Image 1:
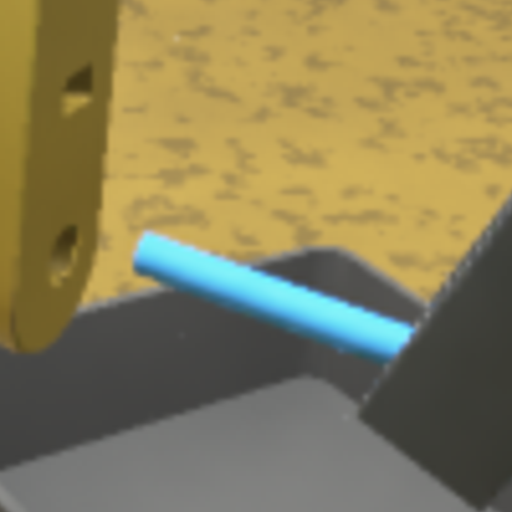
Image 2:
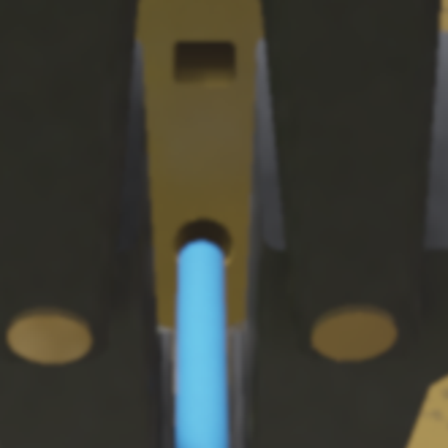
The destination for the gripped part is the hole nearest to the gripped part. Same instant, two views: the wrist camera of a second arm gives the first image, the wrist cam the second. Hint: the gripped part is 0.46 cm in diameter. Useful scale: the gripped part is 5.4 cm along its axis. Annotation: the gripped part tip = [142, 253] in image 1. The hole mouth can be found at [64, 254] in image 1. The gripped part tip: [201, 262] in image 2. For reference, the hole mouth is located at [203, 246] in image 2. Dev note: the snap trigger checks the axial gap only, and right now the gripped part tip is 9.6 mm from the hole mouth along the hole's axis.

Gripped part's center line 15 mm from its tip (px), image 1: [268, 299]
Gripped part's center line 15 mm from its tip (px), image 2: [201, 347]
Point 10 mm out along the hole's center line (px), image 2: [200, 292]
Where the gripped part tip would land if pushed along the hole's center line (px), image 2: [203, 219]
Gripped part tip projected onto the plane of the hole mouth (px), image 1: [66, 228]

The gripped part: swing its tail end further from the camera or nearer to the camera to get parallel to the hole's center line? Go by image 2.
Nearer

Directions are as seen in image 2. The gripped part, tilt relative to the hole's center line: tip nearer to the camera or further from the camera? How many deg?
3° nearer

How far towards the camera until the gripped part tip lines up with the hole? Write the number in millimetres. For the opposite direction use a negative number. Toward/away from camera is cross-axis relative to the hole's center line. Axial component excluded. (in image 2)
-3.2

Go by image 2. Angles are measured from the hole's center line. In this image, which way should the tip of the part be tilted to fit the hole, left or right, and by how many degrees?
Right, 2 degrees

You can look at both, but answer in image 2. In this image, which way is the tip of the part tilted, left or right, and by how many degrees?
Left, 2 degrees
